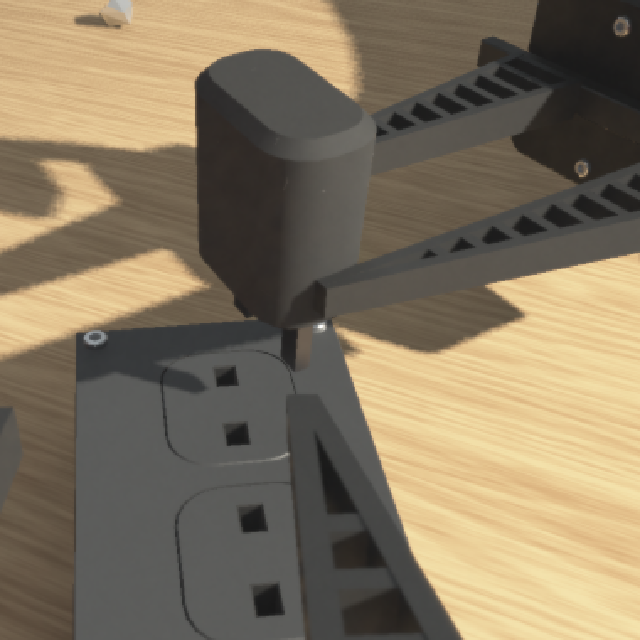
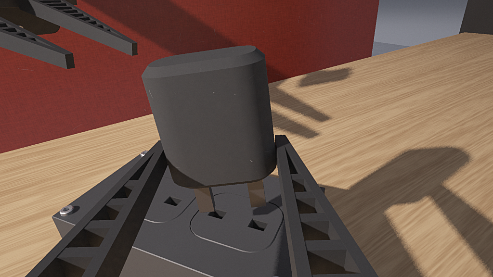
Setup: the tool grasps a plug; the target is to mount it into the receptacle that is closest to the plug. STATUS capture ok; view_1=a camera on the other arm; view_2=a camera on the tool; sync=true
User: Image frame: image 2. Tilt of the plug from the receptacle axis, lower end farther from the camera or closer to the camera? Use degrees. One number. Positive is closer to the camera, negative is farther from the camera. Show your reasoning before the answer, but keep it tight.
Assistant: Lower end at (233, 207)
50 mm back along its center line: (210, 96)
If it were straight, that would be at (222, 96)
The difference has a component of 2.3 px farther from the camera
At about 0.96 px/mm, that's 2.3 / 0.96 = 2.4 mm
Its tail end leans asin(2.4 / 50) = 3° that way, so its lower end points closer to the camera
Final answer: 3
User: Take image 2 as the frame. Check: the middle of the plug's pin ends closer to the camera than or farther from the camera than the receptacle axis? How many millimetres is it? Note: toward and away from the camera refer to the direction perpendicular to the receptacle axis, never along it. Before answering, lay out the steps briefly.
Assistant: Image 2: lower end at (233, 207), receptacle at (237, 218)
Image 1: lower end at (269, 336), receptacle at (230, 403)
Let g be the gap along the axis, d the offset away from image 2's camera, and s the offset to the right in image 2
s ≈ -1.3 mm
In image 2 it looks 4.9 mm out along the axis: 0.73 g + 0.68 d = 4.9
In image 1 it looks 16.5 mm out along the axis: 0.75 g - 0.4 d + 0.53 s = 16.5
Solving: g = 17.0 mm, d = -11.1 mm
Final answer: closer, 11.1 mm
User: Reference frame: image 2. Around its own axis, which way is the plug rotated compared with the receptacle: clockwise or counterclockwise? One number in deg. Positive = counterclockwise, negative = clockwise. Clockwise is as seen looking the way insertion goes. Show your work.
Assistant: Across its lower end, its midline runs from (200, 210) to (266, 203)
Matched to the receptacle, that would run from (205, 202) to (263, 212)
So it's rolled about 23° counterclockwise
Final answer: 23
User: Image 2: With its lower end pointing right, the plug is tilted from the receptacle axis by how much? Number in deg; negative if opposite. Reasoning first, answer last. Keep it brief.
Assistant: Lower end at (233, 207)
50 mm back along its center line: (210, 96)
If it were straight, that would be at (222, 96)
The difference has a component of 11.5 px left
At about 2.85 px/mm, that's 11.5 / 2.85 = 4.0 mm
Its tail end leans asin(4.0 / 50) = 5° that way, so its lower end points right
Final answer: 5
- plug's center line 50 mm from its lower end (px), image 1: (279, 155)
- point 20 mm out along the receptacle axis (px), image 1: (230, 340)
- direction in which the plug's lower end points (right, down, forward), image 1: [0.00, 0.68, 0.73]
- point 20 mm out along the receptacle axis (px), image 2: (234, 185)
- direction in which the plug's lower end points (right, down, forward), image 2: [0.14, 0.89, 0.43]
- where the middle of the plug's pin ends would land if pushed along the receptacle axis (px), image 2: (236, 236)
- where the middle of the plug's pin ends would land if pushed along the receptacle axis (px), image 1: (268, 389)
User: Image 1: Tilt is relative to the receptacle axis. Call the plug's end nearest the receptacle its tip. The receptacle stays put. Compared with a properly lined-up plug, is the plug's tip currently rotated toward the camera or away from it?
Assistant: The tip is rotated 5° away from the camera.
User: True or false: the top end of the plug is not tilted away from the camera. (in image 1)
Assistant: True
